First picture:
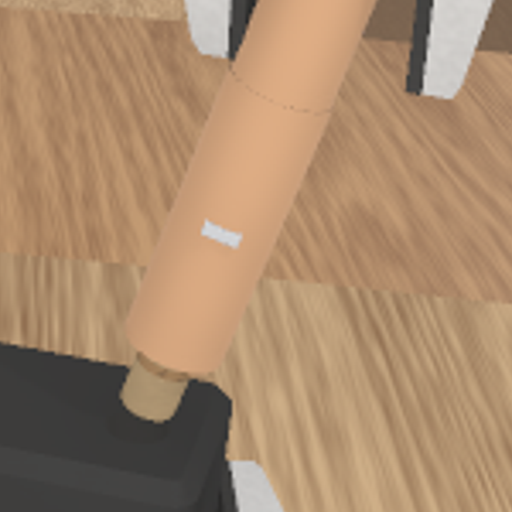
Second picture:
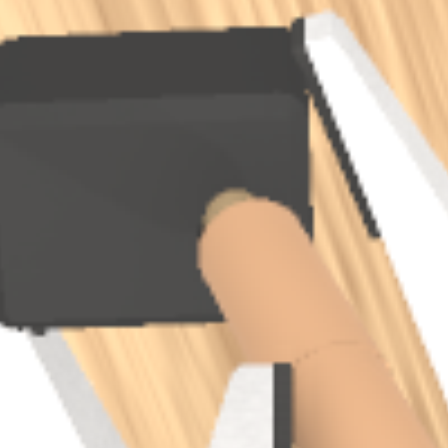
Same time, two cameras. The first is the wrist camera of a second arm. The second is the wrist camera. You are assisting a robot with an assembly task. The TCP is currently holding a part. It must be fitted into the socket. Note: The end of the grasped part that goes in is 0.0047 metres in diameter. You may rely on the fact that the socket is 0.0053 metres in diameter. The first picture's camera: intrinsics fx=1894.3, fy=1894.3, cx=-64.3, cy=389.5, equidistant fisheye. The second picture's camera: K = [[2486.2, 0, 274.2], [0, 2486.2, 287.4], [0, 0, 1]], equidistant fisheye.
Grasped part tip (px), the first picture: (147, 404)
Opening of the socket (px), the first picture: (137, 427)
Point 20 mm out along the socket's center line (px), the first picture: (162, 198)
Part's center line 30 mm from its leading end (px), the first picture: (282, 83)
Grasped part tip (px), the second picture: (232, 216)
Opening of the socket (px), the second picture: (231, 235)
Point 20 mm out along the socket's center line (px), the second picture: (226, 356)
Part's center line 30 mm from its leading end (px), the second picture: (336, 397)
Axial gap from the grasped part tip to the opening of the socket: 1 mm
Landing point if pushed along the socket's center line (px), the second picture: (232, 210)
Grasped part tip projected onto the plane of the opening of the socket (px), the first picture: (145, 415)

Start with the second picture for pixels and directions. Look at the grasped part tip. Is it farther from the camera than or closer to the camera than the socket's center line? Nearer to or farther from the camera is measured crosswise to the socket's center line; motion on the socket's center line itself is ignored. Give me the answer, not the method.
Closer

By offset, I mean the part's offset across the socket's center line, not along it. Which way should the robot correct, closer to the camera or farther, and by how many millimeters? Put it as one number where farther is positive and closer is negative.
+2 mm

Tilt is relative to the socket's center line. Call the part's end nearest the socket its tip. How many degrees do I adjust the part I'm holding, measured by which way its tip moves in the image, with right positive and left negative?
15°
